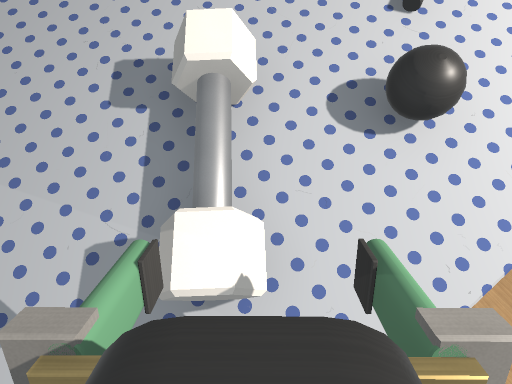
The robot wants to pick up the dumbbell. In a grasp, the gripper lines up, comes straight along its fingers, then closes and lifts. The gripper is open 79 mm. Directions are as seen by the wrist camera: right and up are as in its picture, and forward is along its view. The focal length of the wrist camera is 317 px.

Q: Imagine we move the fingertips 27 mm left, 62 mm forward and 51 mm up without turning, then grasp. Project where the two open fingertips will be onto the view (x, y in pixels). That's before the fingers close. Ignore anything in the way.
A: [146, 156] and [277, 155]

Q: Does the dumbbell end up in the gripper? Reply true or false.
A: false
